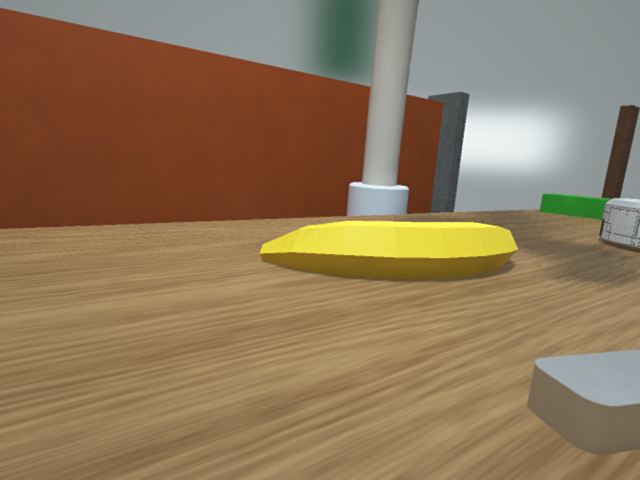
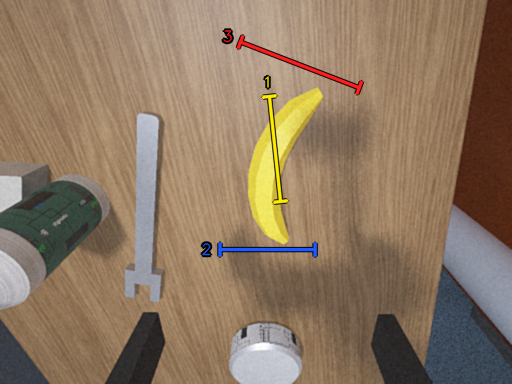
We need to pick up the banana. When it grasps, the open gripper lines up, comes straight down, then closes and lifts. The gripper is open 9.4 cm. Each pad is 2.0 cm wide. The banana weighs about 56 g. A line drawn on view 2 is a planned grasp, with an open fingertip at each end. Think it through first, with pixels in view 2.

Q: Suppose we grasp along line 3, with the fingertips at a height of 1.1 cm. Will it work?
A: Open fingertips: (240, 41) and (359, 87)
Way in: clear.
Between the pads: nothing. They close 0.6 cm to the side of it.
Answer: No.
